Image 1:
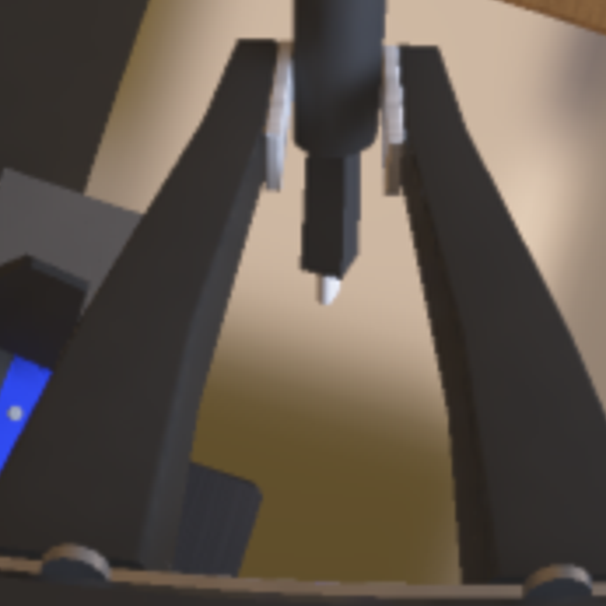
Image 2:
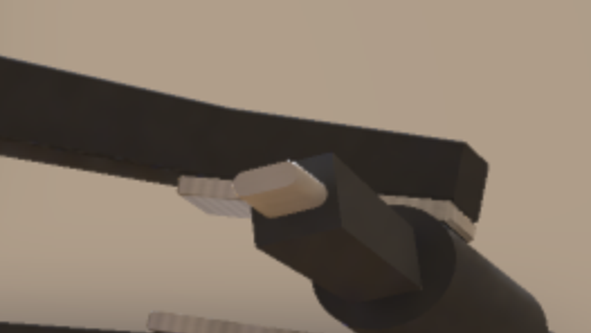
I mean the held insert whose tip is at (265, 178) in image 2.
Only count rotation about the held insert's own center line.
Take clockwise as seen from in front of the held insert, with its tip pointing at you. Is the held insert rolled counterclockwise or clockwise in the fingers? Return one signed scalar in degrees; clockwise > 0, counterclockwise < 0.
-19

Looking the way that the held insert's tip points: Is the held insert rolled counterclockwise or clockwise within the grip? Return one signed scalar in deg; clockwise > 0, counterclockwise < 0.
+19

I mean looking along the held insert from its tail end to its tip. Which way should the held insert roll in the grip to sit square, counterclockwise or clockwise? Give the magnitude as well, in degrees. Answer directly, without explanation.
Counterclockwise, 19 degrees
